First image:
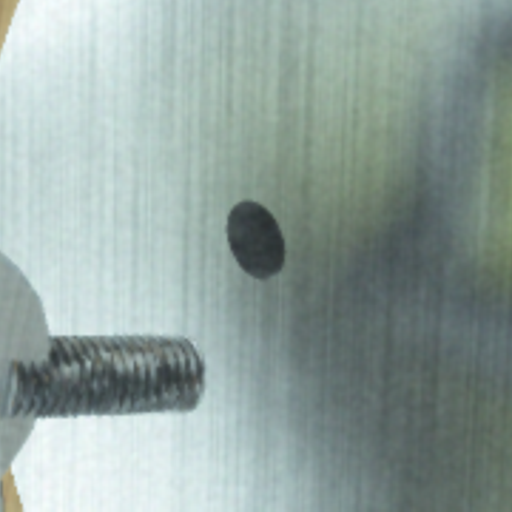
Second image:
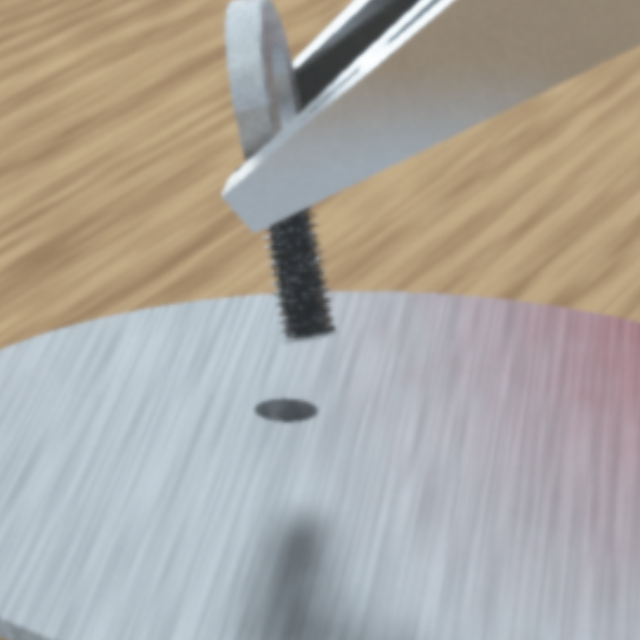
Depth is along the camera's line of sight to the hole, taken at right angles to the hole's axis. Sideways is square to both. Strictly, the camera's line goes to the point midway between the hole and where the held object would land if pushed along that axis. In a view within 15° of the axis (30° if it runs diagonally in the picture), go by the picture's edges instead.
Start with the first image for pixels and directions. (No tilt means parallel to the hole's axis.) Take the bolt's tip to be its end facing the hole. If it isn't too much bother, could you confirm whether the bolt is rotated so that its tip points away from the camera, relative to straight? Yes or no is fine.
No
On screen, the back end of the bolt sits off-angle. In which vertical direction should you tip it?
Down
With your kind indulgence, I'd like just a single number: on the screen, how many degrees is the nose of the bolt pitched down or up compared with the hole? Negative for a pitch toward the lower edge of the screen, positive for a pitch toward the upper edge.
-19°
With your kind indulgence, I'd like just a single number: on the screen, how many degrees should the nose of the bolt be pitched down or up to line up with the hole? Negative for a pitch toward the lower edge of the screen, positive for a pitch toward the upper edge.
+19°
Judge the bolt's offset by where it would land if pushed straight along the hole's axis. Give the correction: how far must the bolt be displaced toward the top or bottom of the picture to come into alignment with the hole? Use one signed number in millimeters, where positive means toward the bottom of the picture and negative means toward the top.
-7.3 mm
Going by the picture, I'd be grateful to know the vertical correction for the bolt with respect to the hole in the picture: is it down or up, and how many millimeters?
Up, 7.3 mm
